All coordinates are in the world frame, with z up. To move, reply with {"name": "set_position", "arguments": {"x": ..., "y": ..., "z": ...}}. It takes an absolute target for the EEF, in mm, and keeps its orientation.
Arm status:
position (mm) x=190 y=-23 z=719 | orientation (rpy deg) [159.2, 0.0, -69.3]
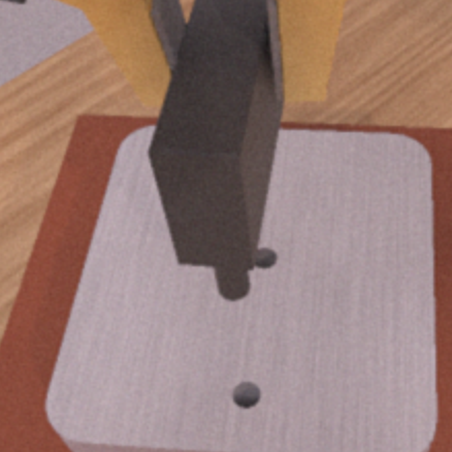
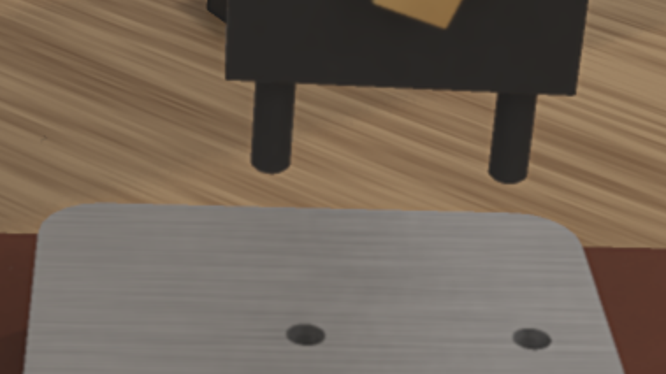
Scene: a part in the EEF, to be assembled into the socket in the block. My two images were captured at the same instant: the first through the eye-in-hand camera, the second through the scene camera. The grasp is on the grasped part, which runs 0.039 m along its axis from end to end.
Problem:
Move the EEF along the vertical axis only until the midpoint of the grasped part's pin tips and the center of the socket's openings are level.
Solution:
{"name": "set_position", "arguments": {"x": 190, "y": -23, "z": 692}}
